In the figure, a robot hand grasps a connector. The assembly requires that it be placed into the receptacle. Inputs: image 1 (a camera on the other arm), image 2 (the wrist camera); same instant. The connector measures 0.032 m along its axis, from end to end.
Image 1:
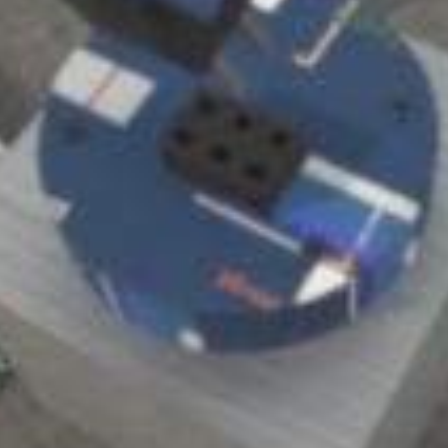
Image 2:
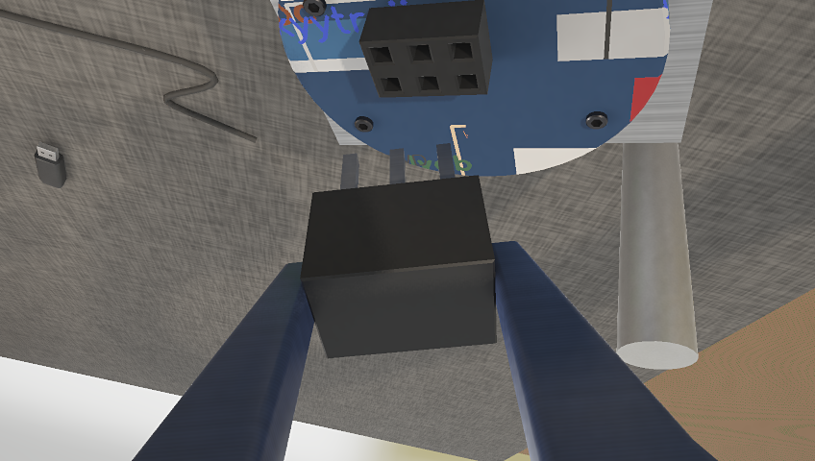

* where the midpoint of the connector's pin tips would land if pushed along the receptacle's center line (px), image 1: x=230, y=135
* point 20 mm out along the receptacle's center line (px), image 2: x=406, y=149
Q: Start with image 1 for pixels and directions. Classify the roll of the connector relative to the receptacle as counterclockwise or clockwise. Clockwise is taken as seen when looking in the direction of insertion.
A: clockwise
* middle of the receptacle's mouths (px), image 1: x=230, y=135
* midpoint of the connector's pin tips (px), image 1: x=215, y=51
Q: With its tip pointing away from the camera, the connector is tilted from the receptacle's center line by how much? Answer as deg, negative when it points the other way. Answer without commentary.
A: 2
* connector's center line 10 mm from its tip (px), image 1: x=187, y=20
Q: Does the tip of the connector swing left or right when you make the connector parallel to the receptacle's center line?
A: left
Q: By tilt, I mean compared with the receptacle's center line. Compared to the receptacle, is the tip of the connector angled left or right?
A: Right.
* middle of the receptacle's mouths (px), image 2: x=424, y=70
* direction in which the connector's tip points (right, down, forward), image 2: [-0.03, -0.66, 0.75]
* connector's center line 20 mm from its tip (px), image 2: x=402, y=251
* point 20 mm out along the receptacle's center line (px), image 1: x=218, y=70
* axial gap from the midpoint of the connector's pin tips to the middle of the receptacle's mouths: 25.6 mm
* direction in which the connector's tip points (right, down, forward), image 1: [0.34, 0.42, 0.84]
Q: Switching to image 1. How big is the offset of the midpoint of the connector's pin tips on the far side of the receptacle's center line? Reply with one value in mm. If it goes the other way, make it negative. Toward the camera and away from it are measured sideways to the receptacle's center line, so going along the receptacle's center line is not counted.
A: -0.1
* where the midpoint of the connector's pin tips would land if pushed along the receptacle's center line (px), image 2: x=423, y=70
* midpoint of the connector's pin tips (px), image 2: x=400, y=173
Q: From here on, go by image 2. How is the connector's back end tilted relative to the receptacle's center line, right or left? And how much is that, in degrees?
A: 9 degrees right
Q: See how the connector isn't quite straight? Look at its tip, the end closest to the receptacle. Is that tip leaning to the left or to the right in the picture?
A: Left
